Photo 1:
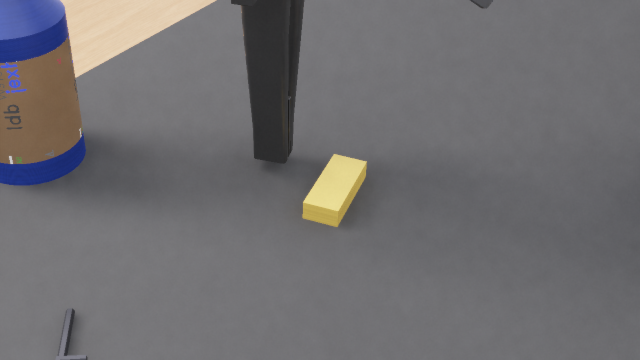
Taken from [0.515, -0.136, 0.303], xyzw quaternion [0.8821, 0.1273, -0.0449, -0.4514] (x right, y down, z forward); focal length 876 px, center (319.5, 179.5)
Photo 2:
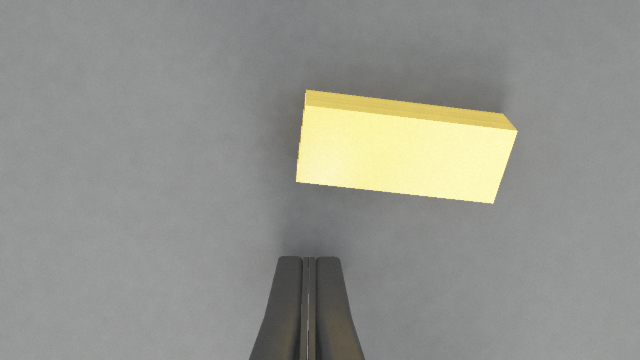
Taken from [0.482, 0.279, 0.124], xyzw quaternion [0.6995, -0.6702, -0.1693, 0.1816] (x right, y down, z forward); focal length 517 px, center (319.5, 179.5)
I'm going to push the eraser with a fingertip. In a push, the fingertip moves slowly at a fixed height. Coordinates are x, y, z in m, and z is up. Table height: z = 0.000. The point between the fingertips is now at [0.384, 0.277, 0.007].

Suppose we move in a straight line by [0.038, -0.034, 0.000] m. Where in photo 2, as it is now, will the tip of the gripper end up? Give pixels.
[446, 173]

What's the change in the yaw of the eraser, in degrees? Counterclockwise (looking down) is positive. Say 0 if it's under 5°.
13

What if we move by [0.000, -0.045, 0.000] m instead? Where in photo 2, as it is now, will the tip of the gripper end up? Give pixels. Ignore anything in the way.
[463, 288]

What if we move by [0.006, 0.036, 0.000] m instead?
[181, 261]
